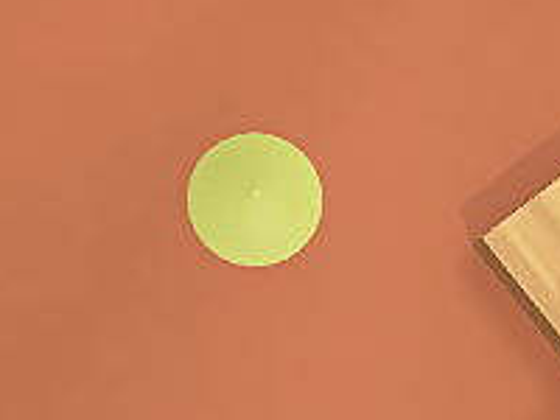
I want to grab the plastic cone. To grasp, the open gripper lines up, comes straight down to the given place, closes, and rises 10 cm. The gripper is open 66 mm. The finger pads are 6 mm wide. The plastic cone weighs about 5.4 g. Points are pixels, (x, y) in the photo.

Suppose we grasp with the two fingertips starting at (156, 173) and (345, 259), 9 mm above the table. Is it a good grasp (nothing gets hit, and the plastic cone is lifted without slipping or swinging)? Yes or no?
No
